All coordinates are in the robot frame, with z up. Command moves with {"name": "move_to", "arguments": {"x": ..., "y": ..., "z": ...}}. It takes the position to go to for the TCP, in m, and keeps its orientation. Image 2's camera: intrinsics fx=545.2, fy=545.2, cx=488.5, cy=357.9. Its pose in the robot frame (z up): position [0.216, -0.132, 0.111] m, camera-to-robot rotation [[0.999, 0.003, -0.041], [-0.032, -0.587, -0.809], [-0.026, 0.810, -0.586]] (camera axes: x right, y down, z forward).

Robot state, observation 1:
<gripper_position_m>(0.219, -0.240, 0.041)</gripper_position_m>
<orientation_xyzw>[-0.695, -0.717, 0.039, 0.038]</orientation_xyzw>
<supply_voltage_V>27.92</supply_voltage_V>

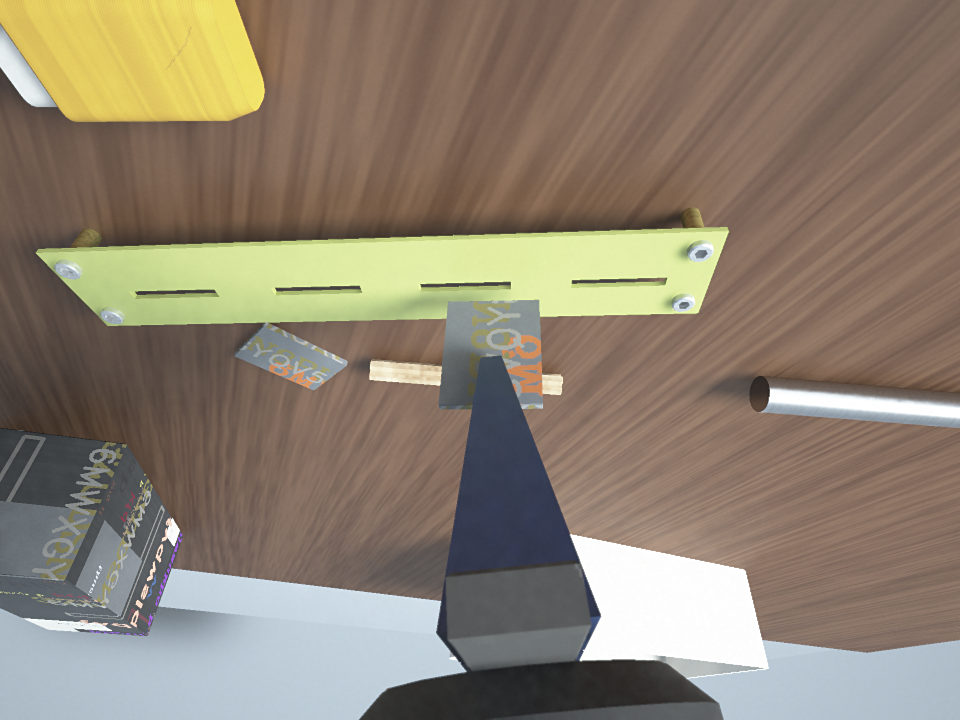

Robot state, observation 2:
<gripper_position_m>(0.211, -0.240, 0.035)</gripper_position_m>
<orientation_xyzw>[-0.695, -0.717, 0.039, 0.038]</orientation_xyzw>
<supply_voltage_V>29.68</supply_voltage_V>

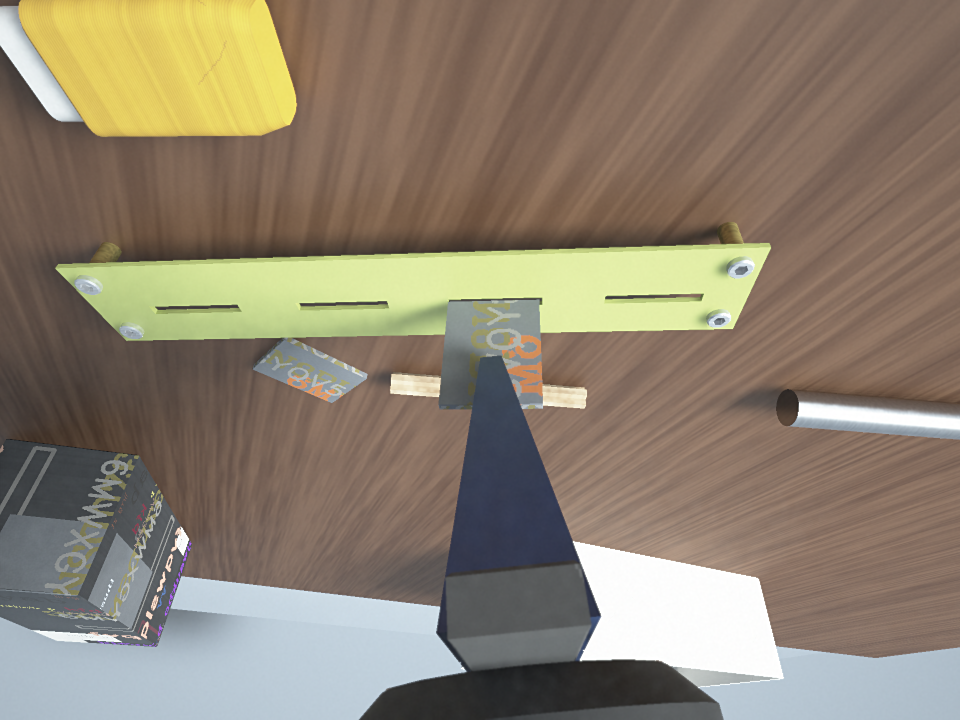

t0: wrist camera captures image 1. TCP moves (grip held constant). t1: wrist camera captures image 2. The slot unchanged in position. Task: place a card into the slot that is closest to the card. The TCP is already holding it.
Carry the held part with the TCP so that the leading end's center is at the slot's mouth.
{"name": "move_to", "arguments": {"x": 0.211, "y": -0.240, "z": 0.035}}
